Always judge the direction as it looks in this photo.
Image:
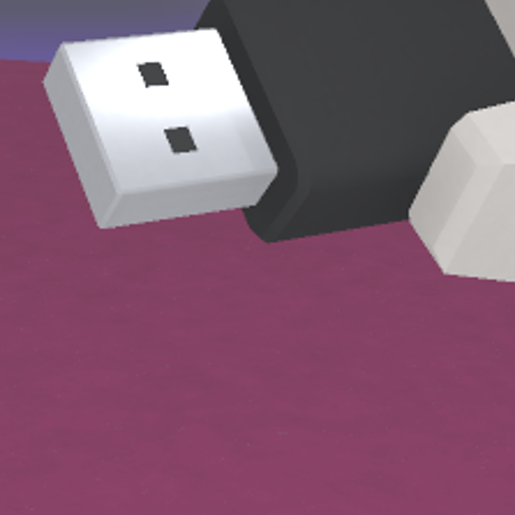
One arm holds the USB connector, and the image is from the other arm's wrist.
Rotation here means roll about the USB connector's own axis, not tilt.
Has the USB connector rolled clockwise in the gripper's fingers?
Yes

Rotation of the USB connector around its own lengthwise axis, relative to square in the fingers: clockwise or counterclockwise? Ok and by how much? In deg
12° clockwise
